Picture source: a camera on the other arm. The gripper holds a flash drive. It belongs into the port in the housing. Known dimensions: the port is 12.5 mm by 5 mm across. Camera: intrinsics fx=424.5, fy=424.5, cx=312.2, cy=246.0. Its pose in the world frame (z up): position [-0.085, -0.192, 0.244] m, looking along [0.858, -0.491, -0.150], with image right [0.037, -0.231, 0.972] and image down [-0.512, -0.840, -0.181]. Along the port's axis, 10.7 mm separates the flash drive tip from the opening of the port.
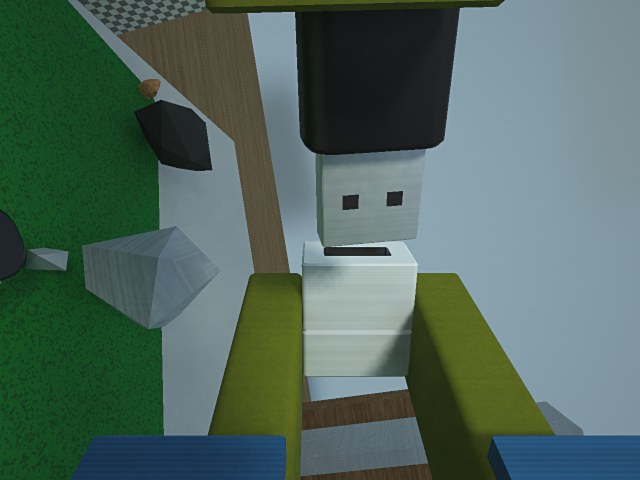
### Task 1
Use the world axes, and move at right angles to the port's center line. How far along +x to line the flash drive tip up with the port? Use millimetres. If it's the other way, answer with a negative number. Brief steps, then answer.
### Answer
Move right ≈ -1.3 mm, along [-0.08, -0.21, 0.98]
Move farther from the camera ≈ 24.0 mm, along [0.98, -0.21, 0.03]
x: -1.3 × -0.08 + 24.0 × 0.98 = 23.6 mm
Final answer: 23.6
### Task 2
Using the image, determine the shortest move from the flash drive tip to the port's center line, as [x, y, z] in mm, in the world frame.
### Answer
[23.5, -4.9, -0.5]
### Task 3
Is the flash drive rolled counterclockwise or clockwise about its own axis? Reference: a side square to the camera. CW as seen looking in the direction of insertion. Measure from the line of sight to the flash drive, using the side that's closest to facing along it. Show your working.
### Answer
Across its tip, its midline runs from [319, 240] to [411, 231]
Square to the camera, that would run from [319, 234] to [414, 237]
So it's rolled about 16° counterclockwise
Final answer: counterclockwise
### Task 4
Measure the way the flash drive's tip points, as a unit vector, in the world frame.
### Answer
[-0.05, -0.98, -0.21]
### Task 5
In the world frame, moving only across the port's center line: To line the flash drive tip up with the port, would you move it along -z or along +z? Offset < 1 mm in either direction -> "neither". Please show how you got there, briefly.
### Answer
Move right ≈ -1.3 mm, along [-0.08, -0.21, 0.98]
Move farther from the camera ≈ 24.0 mm, along [0.98, -0.21, 0.03]
z: -1.3 × 0.98 + 24.0 × 0.03 = -0.6 mm
Final answer: neither
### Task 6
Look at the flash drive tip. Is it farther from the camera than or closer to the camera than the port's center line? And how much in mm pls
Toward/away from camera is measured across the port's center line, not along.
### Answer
24.0 mm closer
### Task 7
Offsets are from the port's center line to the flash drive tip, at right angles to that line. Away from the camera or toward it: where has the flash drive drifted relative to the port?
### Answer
Toward it
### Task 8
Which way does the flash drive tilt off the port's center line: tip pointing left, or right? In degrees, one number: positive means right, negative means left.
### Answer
0
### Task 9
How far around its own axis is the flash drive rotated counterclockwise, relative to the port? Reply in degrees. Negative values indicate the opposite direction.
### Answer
8
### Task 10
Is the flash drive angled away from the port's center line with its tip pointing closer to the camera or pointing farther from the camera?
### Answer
farther
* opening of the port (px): [356, 251]
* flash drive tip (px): [366, 236]
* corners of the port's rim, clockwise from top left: [323, 247], [387, 247], [392, 256], [323, 256]
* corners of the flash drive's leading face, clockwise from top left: [316, 232], [405, 224], [417, 239], [322, 248]
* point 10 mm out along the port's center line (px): [358, 199]
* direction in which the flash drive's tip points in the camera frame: [0.02, 0.88, 0.47]
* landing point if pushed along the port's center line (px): [362, 311]
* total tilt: 9°
